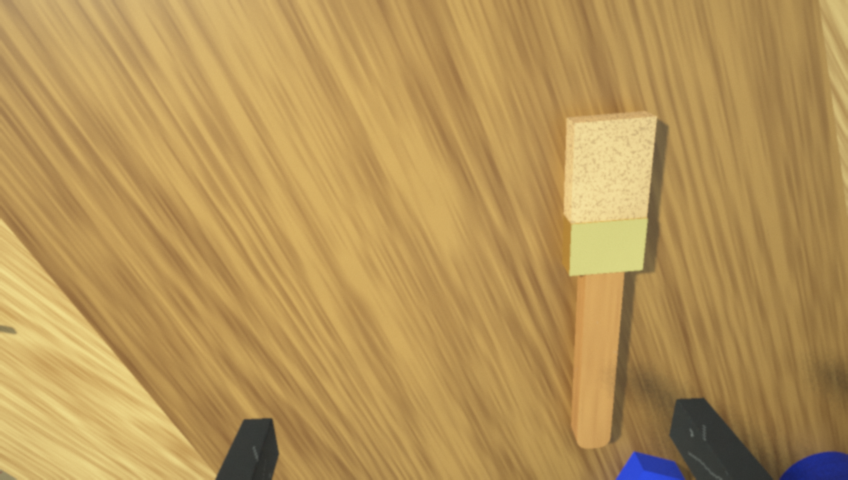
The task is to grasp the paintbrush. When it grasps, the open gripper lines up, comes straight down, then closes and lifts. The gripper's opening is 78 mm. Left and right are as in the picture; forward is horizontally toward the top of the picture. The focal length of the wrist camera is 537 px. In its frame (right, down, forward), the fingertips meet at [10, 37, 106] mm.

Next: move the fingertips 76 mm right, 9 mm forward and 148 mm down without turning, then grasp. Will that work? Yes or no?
Yes
